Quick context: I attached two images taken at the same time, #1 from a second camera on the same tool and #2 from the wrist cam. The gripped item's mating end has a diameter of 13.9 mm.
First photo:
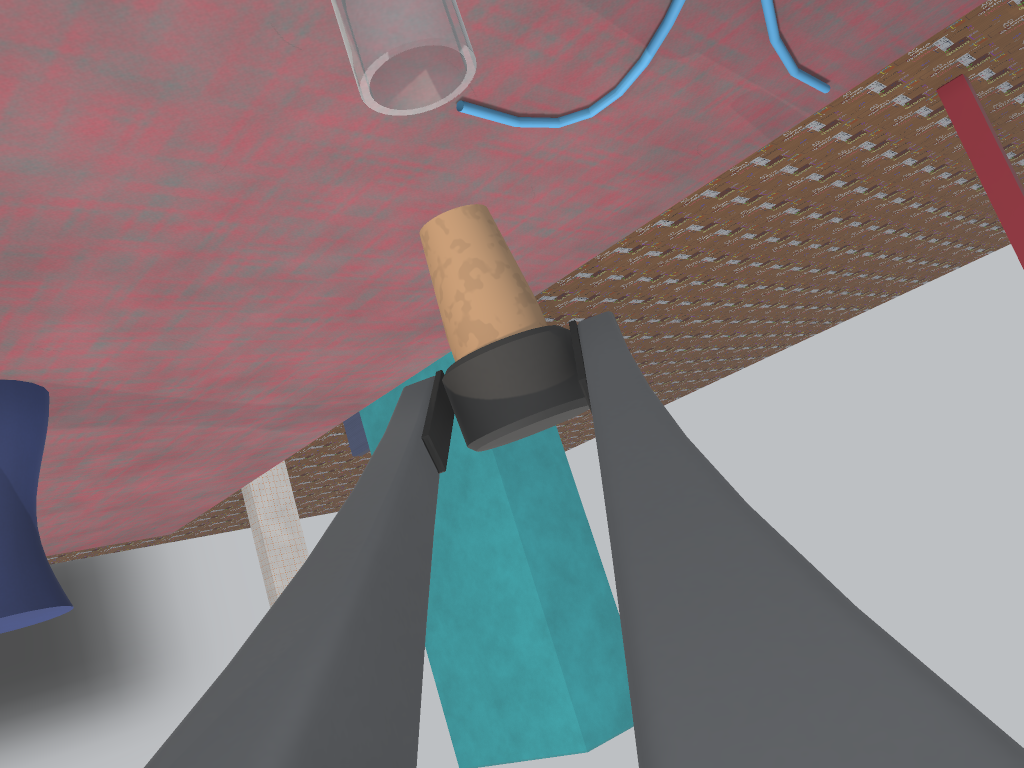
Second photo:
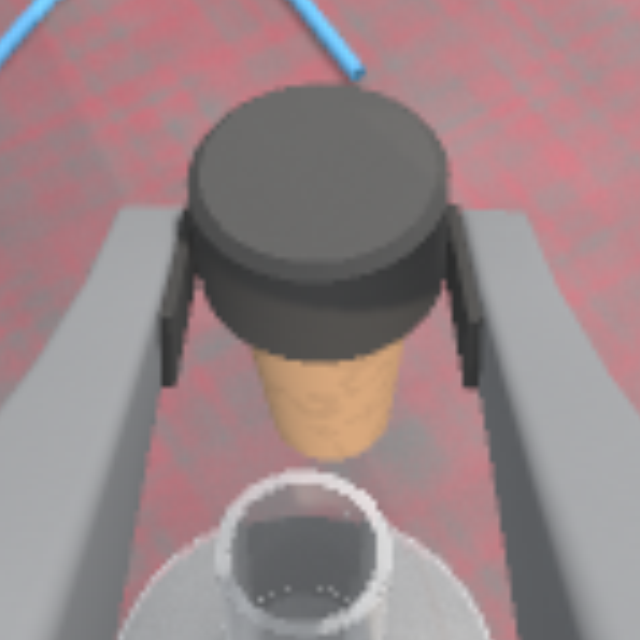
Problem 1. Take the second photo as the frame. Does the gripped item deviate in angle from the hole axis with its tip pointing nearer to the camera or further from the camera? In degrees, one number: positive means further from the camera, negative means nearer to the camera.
-6
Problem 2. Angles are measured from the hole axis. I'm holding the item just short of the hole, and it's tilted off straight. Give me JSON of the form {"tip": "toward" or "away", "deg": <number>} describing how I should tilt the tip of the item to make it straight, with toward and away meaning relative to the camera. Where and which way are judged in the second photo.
{"tip": "away", "deg": 6}
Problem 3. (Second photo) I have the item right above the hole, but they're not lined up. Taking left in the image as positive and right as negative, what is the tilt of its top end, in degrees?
2°
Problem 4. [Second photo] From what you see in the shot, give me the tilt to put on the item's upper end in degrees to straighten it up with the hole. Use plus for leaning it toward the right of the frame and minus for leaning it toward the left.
2°
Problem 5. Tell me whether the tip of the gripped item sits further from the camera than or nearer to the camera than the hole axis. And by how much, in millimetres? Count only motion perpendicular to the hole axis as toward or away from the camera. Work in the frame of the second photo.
5.3 mm further
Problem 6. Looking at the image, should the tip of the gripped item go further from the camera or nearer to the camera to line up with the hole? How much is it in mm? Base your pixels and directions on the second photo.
5.3 mm nearer
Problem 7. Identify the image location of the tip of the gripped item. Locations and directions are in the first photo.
(453,222)
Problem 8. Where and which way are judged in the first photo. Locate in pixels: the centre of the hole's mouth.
(418,79)
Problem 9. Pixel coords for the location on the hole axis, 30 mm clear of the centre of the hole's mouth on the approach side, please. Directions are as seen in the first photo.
(479,265)
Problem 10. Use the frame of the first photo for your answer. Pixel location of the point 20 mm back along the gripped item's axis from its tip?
(503,348)
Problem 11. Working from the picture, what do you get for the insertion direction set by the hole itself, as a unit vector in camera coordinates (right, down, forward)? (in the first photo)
[-0.30, -0.93, 0.23]
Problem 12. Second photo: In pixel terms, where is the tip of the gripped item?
(330,408)
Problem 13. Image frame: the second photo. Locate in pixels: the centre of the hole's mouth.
(303,550)
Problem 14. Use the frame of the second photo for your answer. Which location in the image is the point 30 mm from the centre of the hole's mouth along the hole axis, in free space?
(302,411)
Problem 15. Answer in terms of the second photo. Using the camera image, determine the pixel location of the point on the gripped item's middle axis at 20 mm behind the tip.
(323,271)
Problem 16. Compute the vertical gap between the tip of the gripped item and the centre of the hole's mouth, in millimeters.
20.3
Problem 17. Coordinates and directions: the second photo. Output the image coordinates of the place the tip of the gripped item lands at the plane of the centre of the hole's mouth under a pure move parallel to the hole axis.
(328,501)
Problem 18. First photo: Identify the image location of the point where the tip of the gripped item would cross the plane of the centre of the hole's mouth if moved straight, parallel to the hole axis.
(415,103)
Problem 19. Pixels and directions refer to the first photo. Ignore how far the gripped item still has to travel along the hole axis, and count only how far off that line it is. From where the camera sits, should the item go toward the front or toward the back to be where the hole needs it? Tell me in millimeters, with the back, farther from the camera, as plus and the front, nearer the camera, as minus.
-5.6 mm
